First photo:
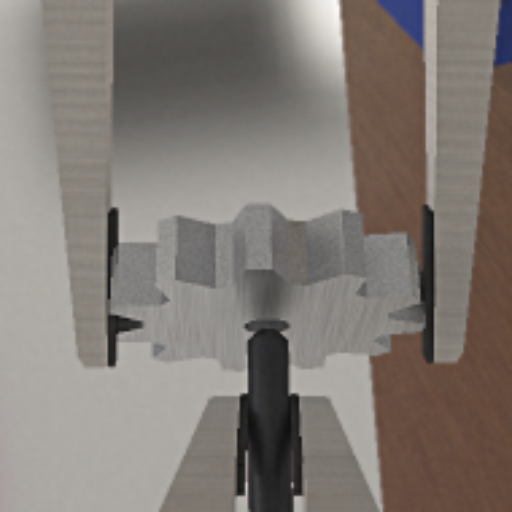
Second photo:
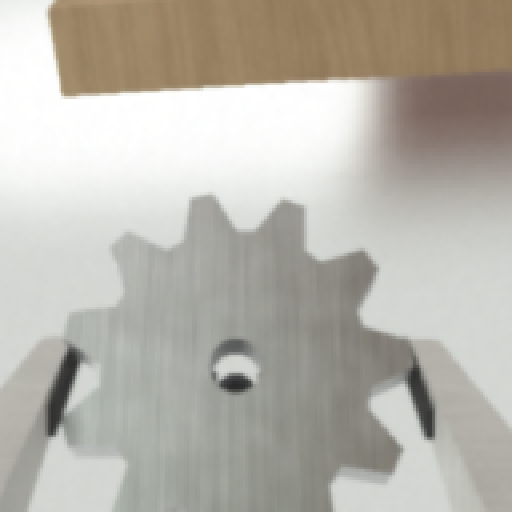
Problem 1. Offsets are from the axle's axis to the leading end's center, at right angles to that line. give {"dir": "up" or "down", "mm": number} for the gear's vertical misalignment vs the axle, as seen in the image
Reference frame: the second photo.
{"dir": "up", "mm": 2}
